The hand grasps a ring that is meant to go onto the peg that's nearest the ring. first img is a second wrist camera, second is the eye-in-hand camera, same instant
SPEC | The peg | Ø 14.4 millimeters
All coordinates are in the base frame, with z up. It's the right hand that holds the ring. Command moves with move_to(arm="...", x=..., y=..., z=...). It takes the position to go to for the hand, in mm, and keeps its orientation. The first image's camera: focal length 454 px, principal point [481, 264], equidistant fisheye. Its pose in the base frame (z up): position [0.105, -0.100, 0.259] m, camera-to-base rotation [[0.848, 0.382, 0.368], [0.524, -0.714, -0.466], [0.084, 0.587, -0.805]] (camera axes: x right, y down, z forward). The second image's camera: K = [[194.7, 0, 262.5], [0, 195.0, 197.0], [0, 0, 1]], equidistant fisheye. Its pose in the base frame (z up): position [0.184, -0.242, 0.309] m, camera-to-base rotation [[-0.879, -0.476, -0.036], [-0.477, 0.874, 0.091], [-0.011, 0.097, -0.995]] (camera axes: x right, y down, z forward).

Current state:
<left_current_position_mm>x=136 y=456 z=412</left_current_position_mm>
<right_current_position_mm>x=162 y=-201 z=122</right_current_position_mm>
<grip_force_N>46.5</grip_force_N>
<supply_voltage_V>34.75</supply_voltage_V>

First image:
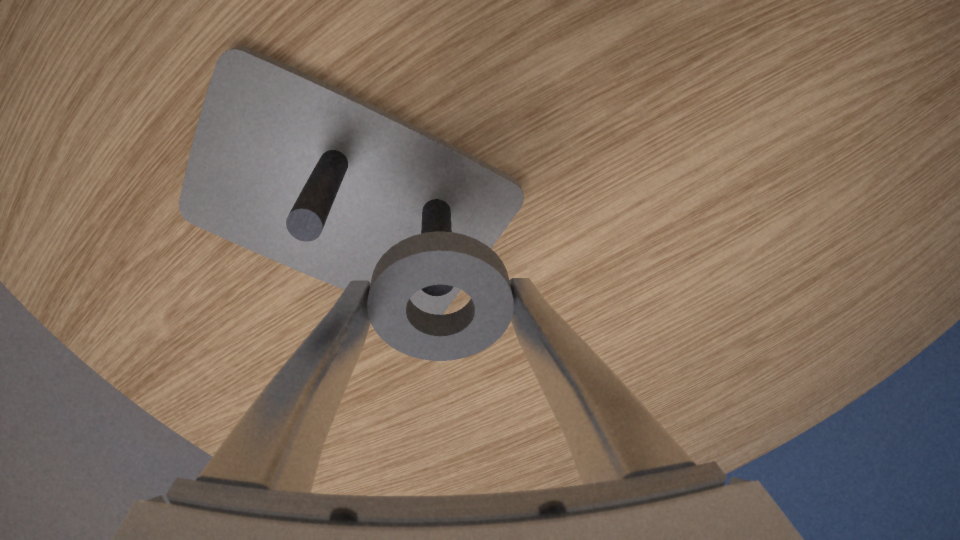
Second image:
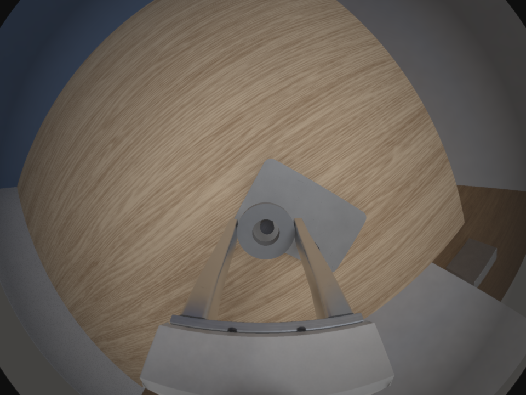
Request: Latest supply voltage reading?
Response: 34.75 V

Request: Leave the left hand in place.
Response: move_to(arm="left", x=136, y=456, z=412)

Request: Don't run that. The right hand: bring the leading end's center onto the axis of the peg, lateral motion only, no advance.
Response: move_to(arm="right", x=161, y=-202, z=122)
